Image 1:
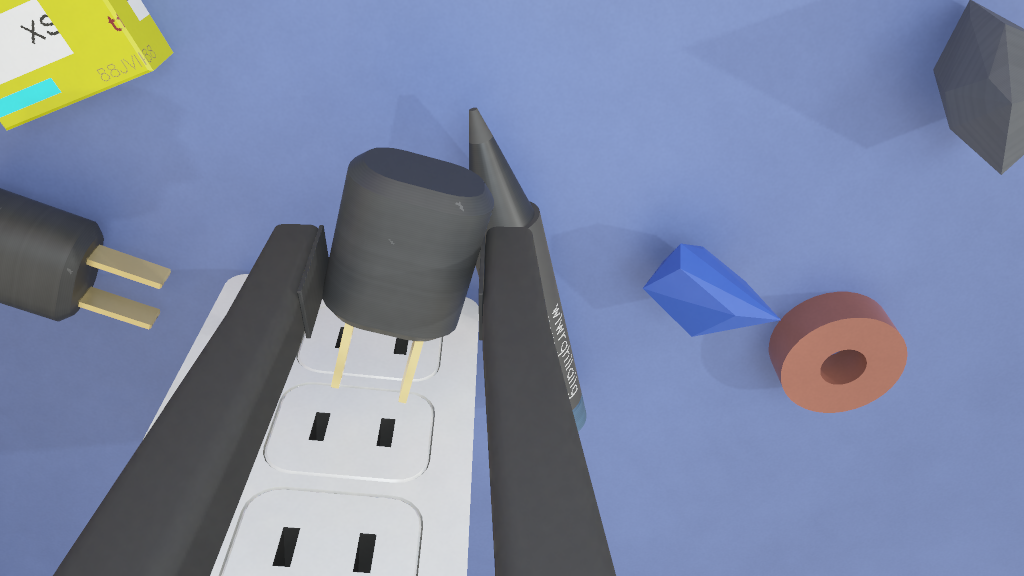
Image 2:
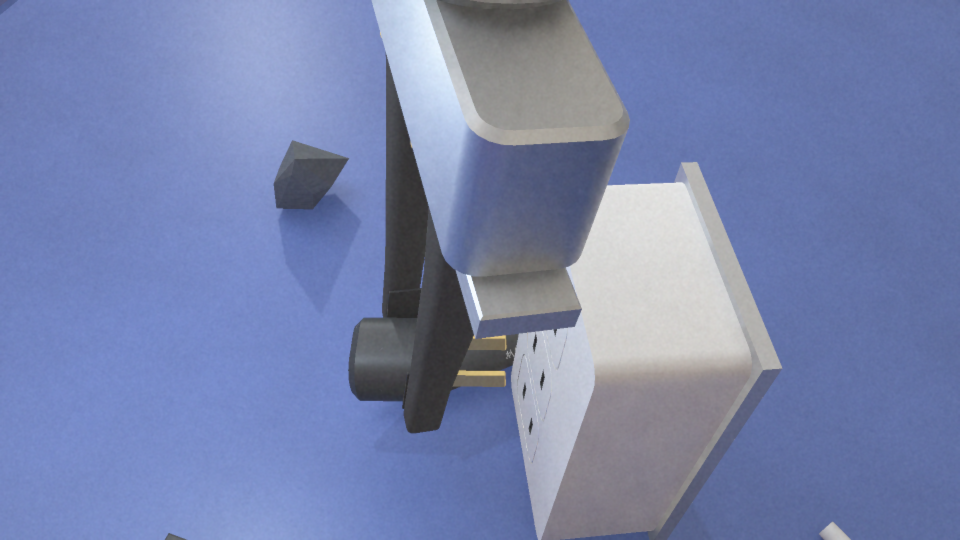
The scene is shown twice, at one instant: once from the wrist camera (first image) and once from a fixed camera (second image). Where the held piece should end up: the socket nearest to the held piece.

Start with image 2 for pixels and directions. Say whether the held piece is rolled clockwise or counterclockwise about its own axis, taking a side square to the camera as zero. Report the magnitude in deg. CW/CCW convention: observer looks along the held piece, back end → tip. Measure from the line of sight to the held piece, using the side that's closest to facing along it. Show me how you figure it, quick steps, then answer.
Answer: Across its tip, its midline runs from [505, 381] to [506, 340]
Square to the camera, that would run from [505, 384] to [506, 336]
So it's rolled about 32° counterclockwise
Final answer: 32° counterclockwise
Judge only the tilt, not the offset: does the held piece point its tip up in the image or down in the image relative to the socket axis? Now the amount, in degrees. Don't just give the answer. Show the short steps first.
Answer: Tip at [505, 360]
30 mm back along its center line: [404, 359]
If it were straight, that would be at [403, 367]
The difference has a component of 8.1 px up in the image
At about 3.44 px/mm, that's 8.1 / 3.44 = 2.4 mm
Its back end leans asin(2.4 / 30) = 5° that way, so its tip points down in the image
Final answer: 5° down
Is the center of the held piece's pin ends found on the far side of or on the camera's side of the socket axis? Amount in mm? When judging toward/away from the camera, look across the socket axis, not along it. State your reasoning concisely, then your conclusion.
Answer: Image 2: tip at [505, 360], socket at [538, 361]
Image 1: tip at [370, 386], socket at [353, 429]
Let g be the gap along the axis, d the offset away from image 2's camera, and s the offset downward in image 2
s ≈ -0.9 mm
In image 2 it looks 9.5 mm out along the axis: 0.98 g + 0.2 d = 9.5
In image 1 it looks 3.0 mm across the axis (right is positive): 0.64 d - 0.77 s = 3.0
Solving: g = 9.0 mm, d = 3.6 mm
Final answer: 3.6 mm to the far side
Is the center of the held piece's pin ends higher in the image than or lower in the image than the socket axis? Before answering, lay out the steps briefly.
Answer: Tip at [505, 360], socket at [538, 361]
Gap along the axis ≈ 9.0 mm
Pushed straight in, it lands at [535, 358]
Its miss has a component of 3.1 px up in the image
Scale that way ≈ 3.44 px/mm
Offset = 3.1 / 3.44 = 0.9 mm
Final answer: Higher
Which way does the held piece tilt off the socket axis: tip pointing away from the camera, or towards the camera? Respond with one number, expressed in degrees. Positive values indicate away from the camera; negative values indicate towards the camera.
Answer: -10
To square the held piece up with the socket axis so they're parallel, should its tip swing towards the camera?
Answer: No
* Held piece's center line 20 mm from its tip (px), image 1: [393, 298]
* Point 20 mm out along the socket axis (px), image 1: [355, 348]
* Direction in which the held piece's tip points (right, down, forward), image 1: [-0.28, 0.85, 0.45]
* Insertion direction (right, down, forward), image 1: [-0.13, 0.82, 0.56]
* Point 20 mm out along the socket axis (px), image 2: [470, 366]
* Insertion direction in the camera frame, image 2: [0.99, -0.05, 0.13]
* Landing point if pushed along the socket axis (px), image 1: [368, 421]
